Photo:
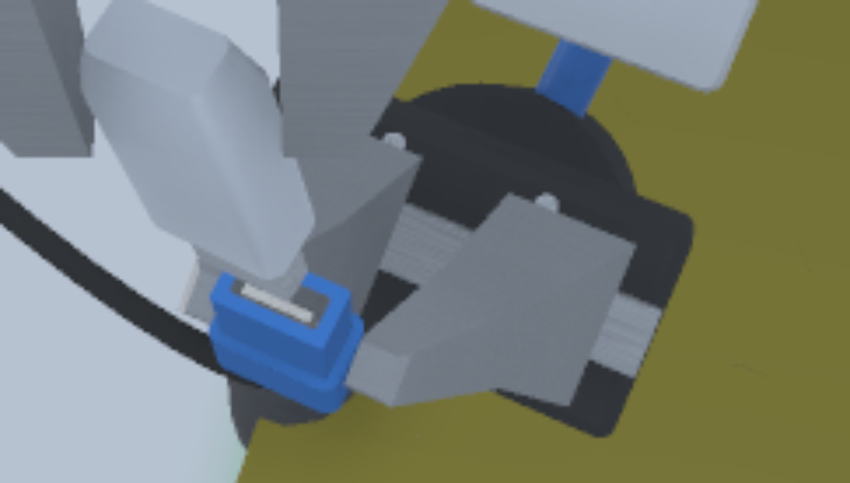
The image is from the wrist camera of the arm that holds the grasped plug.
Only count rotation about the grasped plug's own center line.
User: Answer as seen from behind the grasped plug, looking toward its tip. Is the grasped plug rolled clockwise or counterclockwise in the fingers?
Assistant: Clockwise
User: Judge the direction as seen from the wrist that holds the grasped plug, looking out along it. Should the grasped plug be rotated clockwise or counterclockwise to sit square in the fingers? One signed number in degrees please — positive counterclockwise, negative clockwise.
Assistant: 30
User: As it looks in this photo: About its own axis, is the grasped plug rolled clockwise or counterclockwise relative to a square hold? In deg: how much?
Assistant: 30° clockwise
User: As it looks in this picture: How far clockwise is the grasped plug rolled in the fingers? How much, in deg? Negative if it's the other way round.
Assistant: 30
